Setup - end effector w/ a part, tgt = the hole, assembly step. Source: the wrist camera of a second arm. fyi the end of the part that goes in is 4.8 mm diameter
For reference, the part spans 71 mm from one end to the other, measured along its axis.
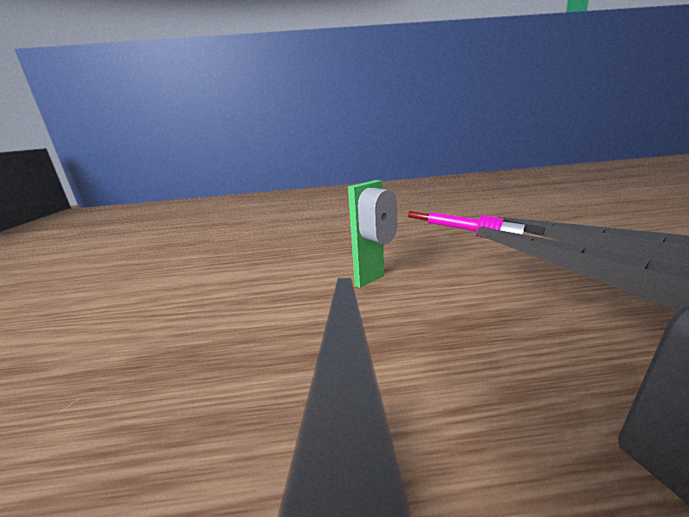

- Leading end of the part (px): (408, 214)
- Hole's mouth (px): (384, 216)
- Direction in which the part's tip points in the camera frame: [-0.86, -0.22, 0.46]
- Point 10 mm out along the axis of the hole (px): (395, 219)
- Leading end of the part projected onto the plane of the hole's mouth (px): (400, 212)
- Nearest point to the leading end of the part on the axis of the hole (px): (392, 218)
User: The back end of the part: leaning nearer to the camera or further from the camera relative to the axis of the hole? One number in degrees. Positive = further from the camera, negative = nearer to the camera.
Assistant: 20
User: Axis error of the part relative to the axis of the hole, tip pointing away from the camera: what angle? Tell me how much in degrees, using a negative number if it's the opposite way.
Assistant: -20
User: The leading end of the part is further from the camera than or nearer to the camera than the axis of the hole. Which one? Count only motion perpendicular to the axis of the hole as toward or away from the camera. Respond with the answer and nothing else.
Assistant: Further
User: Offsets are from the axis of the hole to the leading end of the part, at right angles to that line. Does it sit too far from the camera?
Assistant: Yes.
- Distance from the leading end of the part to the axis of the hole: 16.7 mm
